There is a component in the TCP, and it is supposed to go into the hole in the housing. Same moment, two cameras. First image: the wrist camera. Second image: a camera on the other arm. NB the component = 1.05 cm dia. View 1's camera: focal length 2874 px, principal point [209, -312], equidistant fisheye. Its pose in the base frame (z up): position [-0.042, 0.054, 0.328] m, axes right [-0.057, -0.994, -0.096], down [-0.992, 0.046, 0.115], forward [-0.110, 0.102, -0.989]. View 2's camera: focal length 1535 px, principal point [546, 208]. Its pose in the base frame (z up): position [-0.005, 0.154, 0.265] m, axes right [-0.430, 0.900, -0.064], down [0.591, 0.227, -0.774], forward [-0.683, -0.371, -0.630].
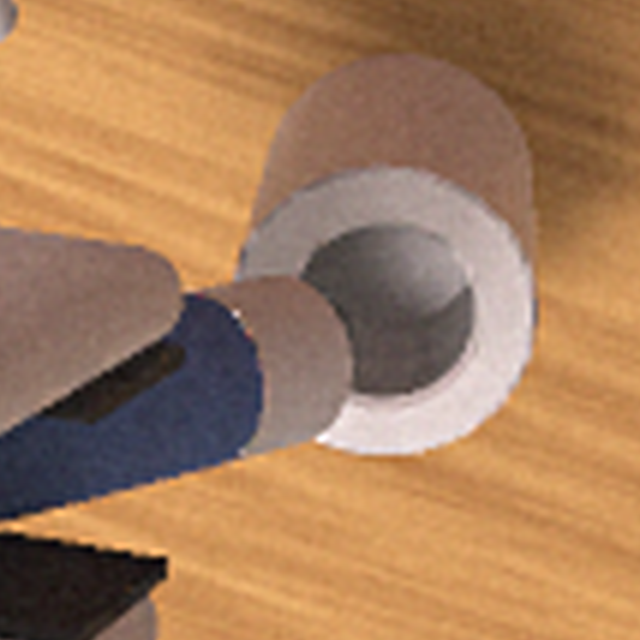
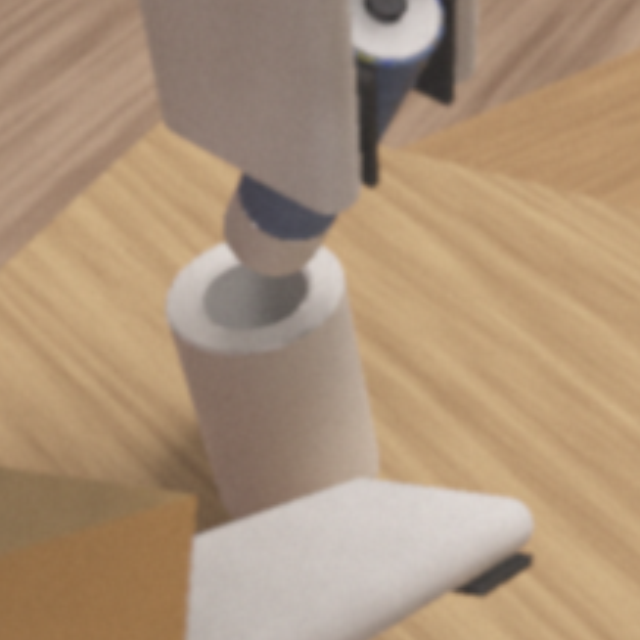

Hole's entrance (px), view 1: [382, 315]
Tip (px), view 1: [285, 358]
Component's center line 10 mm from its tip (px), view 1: [182, 382]
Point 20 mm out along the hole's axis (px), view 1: [369, 426]
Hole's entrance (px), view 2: [254, 289]
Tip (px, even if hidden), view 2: [271, 231]
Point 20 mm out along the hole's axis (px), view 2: [218, 146]
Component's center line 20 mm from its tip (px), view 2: [315, 143]
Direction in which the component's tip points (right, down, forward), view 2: [-0.36, 0.43, 0.83]
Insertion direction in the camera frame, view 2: [0.06, 0.77, 0.63]
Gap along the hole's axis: 1.11 cm
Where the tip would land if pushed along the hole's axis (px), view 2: [289, 308]
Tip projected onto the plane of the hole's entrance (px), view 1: [297, 300]
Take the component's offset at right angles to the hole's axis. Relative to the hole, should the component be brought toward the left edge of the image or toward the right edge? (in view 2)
It should be brought toward the left edge.
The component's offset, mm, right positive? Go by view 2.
3.3 mm
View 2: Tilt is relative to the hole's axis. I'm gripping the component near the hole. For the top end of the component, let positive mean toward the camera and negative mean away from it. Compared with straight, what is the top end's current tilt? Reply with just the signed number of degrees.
30
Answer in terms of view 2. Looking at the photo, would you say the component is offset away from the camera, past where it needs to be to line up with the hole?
No
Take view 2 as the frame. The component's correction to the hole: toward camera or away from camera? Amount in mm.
Away from camera, 4.5 mm.
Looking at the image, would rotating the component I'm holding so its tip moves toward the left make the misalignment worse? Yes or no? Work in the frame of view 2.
Yes
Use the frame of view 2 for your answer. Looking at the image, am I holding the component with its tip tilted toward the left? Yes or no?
Yes
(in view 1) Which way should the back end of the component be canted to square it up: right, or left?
It should be canted right.
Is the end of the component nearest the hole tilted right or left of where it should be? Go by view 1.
right
